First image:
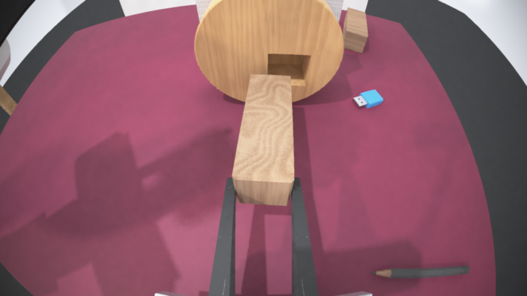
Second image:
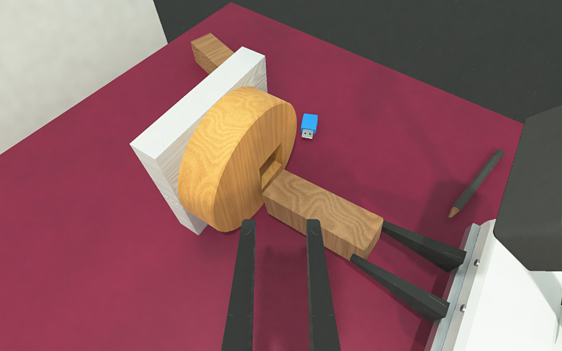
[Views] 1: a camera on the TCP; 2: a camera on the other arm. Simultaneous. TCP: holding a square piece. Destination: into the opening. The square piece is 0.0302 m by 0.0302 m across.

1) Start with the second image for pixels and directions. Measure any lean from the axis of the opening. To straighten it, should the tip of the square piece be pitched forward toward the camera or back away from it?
The tip should be pitched forward toward the camera.
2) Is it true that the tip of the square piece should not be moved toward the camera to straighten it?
No
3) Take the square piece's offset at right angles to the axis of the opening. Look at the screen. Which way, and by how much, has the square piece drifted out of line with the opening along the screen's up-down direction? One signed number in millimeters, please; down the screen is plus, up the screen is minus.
+17.6 mm
